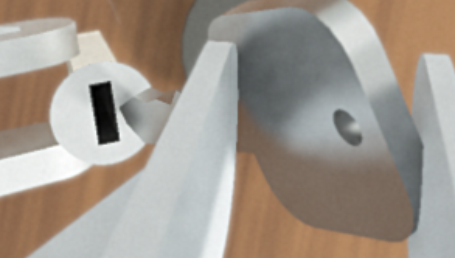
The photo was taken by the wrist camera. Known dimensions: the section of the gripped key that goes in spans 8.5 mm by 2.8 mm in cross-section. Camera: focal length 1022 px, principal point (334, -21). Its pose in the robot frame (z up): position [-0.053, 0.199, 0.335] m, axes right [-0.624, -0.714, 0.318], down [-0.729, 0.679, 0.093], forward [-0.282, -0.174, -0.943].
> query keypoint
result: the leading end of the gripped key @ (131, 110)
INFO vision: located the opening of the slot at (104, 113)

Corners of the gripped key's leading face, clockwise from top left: (118, 107), (135, 97), (143, 113), (126, 123)
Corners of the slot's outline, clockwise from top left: (88, 84), (110, 80), (120, 141), (98, 145)
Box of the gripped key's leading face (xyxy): [118, 97, 143, 123]
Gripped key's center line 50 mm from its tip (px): (342, 117)
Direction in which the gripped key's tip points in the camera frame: [-0.58, 0.09, 0.81]

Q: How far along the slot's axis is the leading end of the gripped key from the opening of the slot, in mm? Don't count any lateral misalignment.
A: Unclear when looking along the axis: probably 0 to 6 mm. A look from the side would help.
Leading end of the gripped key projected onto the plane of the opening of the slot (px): (130, 109)
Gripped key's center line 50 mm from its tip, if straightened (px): (192, 228)

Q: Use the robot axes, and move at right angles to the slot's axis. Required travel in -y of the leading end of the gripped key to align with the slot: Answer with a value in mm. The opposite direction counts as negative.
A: -2.8

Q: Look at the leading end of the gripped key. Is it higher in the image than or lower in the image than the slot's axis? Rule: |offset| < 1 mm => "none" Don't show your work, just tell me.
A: none

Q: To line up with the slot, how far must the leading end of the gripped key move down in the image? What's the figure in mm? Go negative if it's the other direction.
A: 0.3

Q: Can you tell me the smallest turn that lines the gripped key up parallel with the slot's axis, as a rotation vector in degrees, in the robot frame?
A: [-20, 4, 0]

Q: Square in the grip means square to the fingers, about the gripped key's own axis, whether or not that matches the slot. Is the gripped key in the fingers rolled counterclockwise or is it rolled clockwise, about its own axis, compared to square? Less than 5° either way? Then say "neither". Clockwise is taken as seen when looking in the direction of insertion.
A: Counterclockwise

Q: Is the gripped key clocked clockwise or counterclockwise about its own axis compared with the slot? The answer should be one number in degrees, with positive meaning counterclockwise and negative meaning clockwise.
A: 15

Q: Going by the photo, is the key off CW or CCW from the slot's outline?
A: It's off 15° CCW.

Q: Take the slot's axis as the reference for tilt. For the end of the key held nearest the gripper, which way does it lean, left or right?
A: right

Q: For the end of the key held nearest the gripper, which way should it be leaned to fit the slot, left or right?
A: left

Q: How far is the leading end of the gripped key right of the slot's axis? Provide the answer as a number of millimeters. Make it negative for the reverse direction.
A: 3.5

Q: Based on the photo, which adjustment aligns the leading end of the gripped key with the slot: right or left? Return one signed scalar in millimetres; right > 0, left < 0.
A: -3.5

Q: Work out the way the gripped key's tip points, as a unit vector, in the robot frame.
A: [0.07, 0.33, -0.94]

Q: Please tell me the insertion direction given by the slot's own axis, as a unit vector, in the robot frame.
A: [-0.01, -0.02, -1.00]

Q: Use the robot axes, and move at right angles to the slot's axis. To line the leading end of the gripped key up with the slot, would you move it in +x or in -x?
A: +x

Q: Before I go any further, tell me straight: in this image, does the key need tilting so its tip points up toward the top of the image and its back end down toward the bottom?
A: Yes
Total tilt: 21°
